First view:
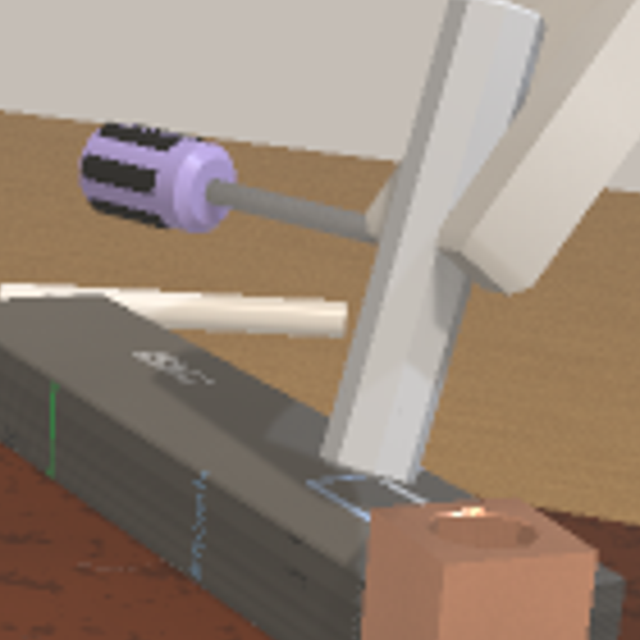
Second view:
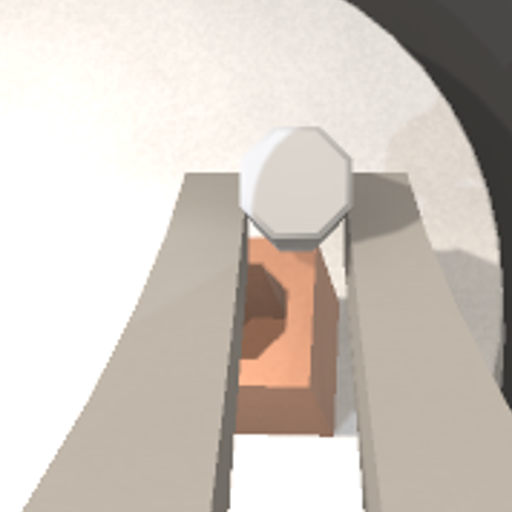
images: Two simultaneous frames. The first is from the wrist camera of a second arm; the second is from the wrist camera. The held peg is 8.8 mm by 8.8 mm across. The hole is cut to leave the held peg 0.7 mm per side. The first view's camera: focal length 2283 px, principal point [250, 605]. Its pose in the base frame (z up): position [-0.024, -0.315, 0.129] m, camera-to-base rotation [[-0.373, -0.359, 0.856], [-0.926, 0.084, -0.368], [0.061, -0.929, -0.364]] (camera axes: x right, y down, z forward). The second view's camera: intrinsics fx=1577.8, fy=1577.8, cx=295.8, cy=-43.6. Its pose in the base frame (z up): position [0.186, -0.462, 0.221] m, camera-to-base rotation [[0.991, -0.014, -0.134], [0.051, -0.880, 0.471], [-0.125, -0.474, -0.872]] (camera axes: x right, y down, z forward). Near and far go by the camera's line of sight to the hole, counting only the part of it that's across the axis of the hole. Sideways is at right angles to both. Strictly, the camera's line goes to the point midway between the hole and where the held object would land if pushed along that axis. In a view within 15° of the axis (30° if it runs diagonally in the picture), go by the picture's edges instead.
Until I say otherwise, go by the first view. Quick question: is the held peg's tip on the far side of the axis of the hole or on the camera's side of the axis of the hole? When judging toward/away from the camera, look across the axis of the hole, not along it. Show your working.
The first view: tip at [366, 473], hole at [482, 529]
The second view: tip at [296, 209], hole at [238, 309]
Let g be the gap along the axis, d the offset away from the first view's camera, and s the offset to the right in the first view
s ≈ -11.5 mm
In the first view it looks 4.2 mm out along the axis: 0.95 g + 0.32 d + 0.01 s = 4.2
In the second view it looks 5.9 mm out along the axis: 0.32 g - 0.82 d - 0.47 s = 5.9
Solving: g = 4.2 mm, d = 1.0 mm
=> far side

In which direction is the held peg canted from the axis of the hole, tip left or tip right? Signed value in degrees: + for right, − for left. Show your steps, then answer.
Tip at [366, 473]
30 mm back along its center line: [454, 166]
If it were straight, that would be at [392, 159]
The difference has a component of 61.0 px right
At about 10.85 px/mm, that's 61.0 / 10.85 = 5.6 mm
Its upper end leans asin(5.6 / 30) = 11° that way, so its tip points left
=> -11

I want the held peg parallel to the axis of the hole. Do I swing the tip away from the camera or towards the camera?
away

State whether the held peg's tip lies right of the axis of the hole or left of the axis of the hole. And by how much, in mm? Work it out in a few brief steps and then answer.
Tip at [366, 473], hole at [482, 529]
Gap along the axis ≈ 4.2 mm
Pushed straight in, it lands at [362, 515]
Its miss has a component of 120.7 px left
Scale that way ≈ 10.46 px/mm
Offset = 120.7 / 10.46 = 11.5 mm
=> 11.5 mm left
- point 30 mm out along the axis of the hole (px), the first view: [514, 217]
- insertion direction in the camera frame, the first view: [-0.06, 0.93, 0.36]
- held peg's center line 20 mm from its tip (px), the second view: [296, 199]
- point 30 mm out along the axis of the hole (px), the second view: [186, 216]
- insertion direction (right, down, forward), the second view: [0.12, 0.47, 0.87]
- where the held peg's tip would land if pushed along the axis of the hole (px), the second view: [301, 222]
